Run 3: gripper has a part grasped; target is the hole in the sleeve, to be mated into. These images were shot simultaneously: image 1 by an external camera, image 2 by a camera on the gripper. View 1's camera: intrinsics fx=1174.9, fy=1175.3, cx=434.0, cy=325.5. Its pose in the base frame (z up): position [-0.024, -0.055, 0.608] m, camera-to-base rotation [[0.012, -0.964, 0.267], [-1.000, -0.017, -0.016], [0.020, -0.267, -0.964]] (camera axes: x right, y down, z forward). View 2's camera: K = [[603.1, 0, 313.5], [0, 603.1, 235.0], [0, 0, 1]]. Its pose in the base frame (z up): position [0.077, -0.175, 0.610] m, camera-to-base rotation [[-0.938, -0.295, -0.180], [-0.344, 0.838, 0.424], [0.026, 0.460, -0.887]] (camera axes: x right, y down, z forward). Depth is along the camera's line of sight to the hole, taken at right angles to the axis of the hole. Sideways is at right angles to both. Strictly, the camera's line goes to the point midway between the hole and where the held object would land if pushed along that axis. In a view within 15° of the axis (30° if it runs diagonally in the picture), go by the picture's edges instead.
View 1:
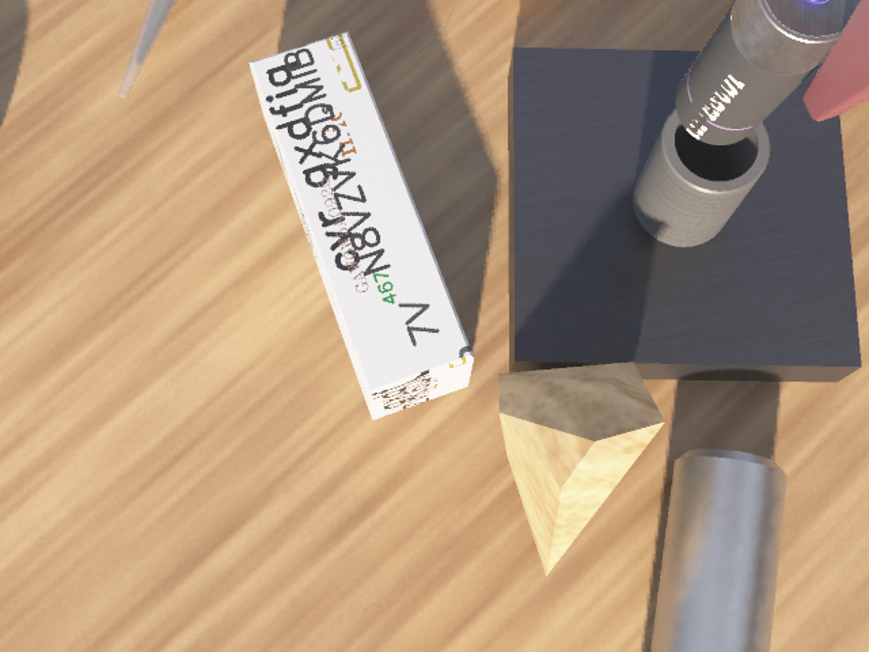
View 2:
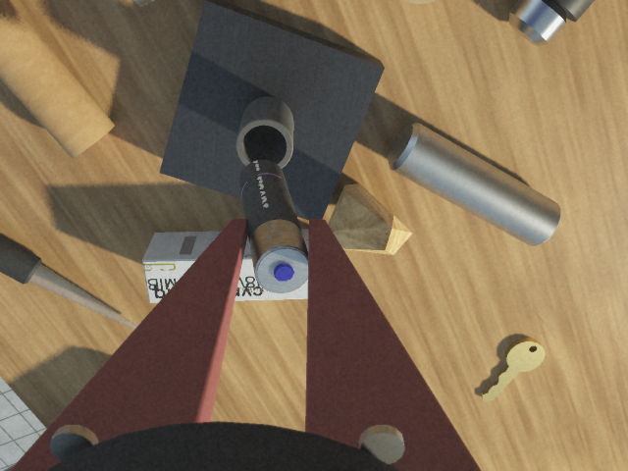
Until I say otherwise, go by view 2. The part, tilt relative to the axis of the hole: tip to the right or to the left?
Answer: left

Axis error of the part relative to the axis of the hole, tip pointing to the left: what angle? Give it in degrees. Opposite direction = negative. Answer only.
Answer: +9

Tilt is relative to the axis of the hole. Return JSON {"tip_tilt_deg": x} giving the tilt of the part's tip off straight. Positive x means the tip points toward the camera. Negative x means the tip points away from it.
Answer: {"tip_tilt_deg": 3}

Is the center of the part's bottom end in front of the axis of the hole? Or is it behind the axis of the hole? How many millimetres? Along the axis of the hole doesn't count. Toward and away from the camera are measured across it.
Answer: behind, 4.5 mm

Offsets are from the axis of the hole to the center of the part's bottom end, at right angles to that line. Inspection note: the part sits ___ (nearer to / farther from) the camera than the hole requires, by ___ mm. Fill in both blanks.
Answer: Farther from, 4.5 mm

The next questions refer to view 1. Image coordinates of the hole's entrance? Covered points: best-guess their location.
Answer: x=716, y=142

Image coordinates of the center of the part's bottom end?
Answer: x=718, y=103

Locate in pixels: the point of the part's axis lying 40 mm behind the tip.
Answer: x=791, y=14

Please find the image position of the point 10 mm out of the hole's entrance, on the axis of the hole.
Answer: x=731, y=117

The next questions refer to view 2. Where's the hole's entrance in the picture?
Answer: x=264, y=146

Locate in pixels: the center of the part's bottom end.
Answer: x=261, y=180

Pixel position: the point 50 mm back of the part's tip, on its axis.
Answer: x=283, y=270

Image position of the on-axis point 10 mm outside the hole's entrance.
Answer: x=262, y=157

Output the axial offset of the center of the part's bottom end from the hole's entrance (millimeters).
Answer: 18.3 mm

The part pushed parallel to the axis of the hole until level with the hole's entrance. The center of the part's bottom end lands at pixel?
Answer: x=264, y=159

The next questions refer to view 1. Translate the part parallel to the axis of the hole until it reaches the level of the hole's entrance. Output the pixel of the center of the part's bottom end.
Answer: x=692, y=149
